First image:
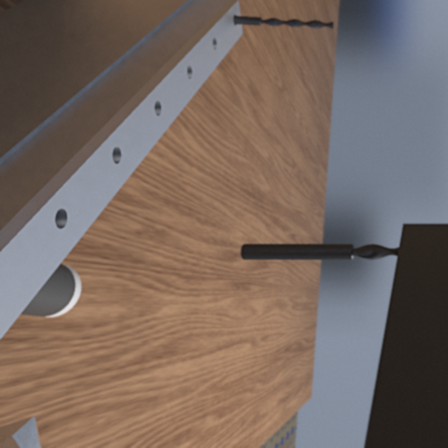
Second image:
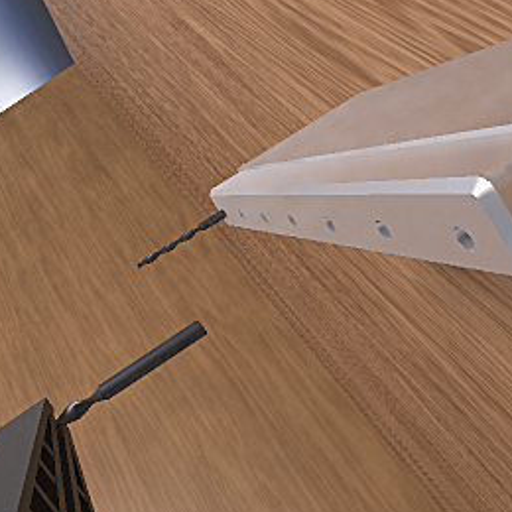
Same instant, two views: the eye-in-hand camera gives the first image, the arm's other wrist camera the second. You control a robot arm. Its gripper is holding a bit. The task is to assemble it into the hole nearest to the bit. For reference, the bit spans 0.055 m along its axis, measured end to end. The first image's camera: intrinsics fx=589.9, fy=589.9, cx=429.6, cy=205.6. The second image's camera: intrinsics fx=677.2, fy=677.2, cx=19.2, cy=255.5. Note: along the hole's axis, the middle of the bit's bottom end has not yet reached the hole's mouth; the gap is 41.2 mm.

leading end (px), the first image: [242, 251]
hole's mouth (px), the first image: [61, 218]
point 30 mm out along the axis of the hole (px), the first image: [196, 224]
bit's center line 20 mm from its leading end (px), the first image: [332, 251]
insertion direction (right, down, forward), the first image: [-1.00, -0.04, -0.03]
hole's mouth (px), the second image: [383, 230]
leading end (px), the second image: [202, 326]
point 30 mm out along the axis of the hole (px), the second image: [253, 307]
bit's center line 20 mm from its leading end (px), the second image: [120, 381]
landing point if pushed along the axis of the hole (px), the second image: [386, 217]
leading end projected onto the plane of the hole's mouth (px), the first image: [54, 243]
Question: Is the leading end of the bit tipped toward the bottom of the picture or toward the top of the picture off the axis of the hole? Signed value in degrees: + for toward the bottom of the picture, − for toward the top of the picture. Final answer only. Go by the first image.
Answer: 2
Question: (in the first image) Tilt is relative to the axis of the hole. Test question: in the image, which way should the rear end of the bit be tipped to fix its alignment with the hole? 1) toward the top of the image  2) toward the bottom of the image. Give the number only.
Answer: 2
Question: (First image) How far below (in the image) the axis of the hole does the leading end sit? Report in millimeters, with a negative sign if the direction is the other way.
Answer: 5.6
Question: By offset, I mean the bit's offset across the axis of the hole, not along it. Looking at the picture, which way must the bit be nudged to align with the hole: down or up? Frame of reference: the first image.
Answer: Up
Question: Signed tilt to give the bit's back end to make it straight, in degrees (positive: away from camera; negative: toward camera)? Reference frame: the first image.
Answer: +2°
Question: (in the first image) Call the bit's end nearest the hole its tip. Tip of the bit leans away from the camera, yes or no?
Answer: Yes
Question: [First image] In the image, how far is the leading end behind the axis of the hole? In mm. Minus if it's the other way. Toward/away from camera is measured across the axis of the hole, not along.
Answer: -1.8
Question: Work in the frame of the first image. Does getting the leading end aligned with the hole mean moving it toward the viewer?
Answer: no
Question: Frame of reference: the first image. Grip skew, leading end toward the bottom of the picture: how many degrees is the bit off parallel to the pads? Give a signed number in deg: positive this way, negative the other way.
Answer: 0
